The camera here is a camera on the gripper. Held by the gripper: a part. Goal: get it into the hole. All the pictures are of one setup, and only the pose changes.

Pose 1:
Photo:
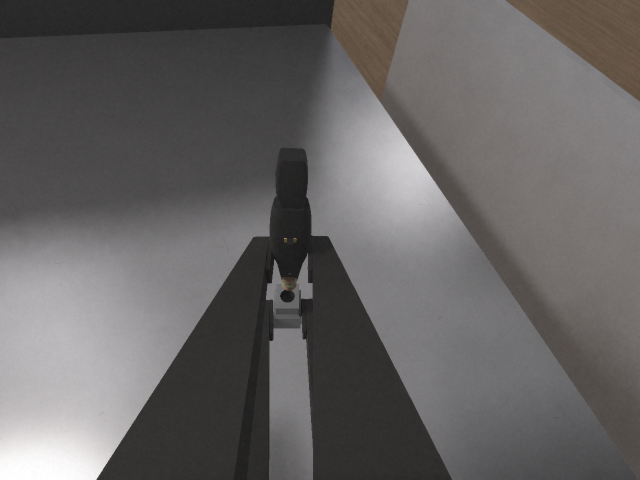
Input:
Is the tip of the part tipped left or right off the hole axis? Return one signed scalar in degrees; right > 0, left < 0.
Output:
0
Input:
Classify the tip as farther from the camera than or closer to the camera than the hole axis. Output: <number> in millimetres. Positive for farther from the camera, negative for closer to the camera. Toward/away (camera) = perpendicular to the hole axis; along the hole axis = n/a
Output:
-1.5
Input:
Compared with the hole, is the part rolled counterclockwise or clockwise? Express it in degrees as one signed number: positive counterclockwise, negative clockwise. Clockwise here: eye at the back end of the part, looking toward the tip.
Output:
-1
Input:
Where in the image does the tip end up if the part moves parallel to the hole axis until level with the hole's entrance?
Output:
(289, 298)

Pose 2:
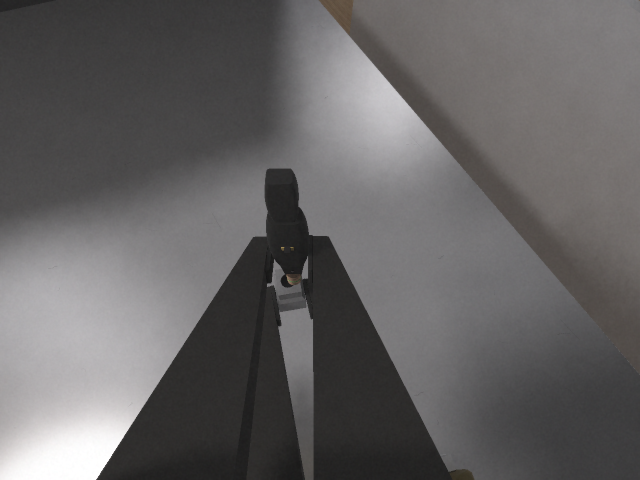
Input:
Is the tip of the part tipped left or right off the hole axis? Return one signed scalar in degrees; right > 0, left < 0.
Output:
0
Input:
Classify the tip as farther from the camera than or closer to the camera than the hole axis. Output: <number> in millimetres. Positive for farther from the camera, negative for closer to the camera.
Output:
-1.7
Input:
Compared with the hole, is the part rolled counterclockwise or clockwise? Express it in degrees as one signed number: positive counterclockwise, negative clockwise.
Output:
-9
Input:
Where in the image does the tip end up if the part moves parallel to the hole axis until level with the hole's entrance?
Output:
(295, 282)

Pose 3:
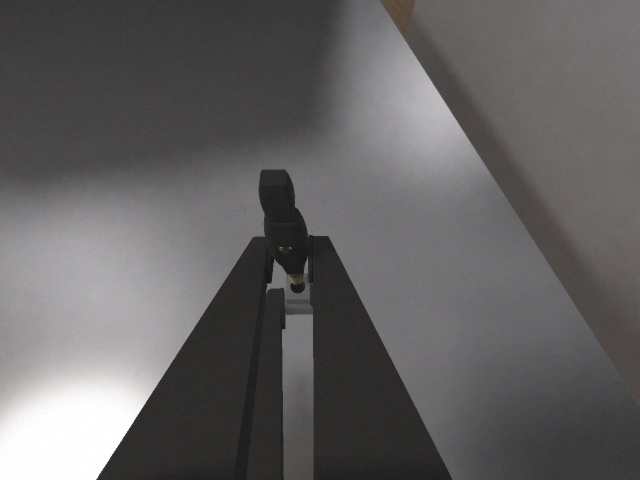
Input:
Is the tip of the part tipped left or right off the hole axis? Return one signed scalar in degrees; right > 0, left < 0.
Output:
2
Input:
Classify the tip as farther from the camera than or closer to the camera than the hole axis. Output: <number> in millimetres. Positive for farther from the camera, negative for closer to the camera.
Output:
1.5
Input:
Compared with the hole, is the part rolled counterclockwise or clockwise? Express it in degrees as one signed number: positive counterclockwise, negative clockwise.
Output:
-2
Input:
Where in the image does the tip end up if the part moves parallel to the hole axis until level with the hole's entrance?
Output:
(297, 283)

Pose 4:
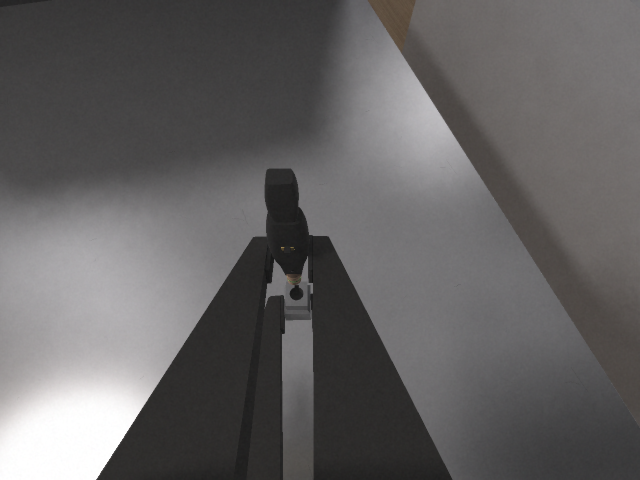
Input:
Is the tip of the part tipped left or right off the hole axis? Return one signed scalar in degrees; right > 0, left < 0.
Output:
0
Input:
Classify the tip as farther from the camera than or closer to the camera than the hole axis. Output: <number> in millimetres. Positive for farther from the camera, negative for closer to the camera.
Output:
0.0
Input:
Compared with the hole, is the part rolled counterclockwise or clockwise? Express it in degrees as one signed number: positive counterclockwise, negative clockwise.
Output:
0
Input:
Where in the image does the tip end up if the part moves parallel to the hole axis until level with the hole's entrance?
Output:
(296, 293)

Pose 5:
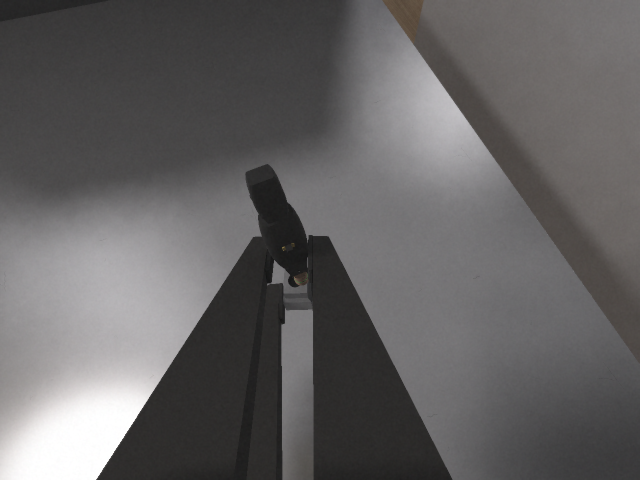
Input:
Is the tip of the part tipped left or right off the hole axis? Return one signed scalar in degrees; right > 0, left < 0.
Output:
3
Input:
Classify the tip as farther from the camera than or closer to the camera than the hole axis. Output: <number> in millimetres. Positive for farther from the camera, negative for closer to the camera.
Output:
-3.0
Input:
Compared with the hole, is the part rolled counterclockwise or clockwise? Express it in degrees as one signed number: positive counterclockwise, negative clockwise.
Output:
20
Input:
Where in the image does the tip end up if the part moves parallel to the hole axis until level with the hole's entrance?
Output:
(303, 284)
